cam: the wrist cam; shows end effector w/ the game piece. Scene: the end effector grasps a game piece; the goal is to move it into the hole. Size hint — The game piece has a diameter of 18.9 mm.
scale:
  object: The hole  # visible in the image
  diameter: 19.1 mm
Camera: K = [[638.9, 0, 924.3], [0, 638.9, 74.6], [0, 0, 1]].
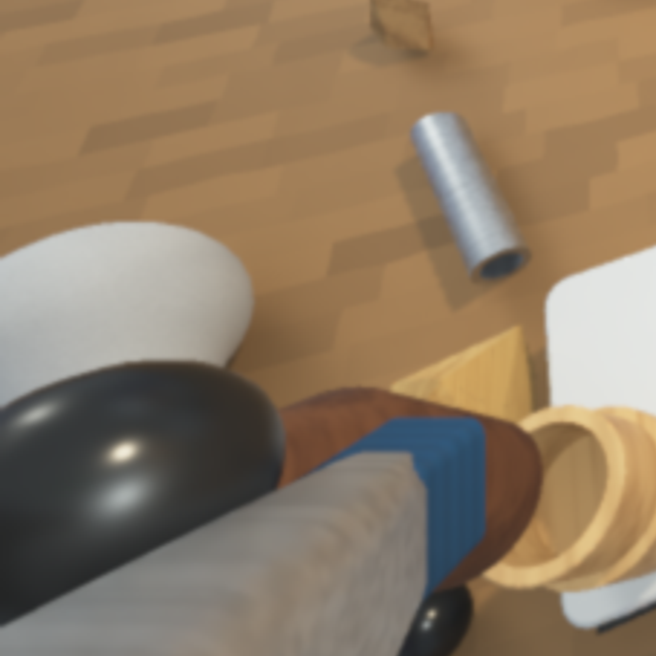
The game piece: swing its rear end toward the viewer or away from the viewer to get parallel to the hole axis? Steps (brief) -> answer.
Leading end at (466, 498)
50 mm back along its center line: (118, 497)
If it were straight, that would be at (25, 492)
The difference has a component of 89.0 px toward the viewer
At about 14.57 px/mm, that's 89.0 / 14.57 = 6.1 mm
Its rear end leans asin(6.1 / 50) = 7° that way, so its leading end points away from the viewer
Answer: Away
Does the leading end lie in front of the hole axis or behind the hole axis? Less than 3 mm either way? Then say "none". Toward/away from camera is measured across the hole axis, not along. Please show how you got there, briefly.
Leading end at (466, 498), hole at (544, 490)
Gap along the axis ≈ 17.1 mm
Pushed straight in, it lands at (532, 499)
Its miss has a component of 9.4 px away from the viewer
Scale that way ≈ 6.4 px/mm
Offset = 9.4 / 6.4 = 1.5 mm
Answer: none
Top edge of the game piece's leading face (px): (493, 422)
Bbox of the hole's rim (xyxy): [478, 421, 607, 568]
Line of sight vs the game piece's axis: 24°
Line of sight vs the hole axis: 27°
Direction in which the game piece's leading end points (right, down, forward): [-0.12, 0.55, 0.83]
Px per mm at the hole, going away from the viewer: 6.4
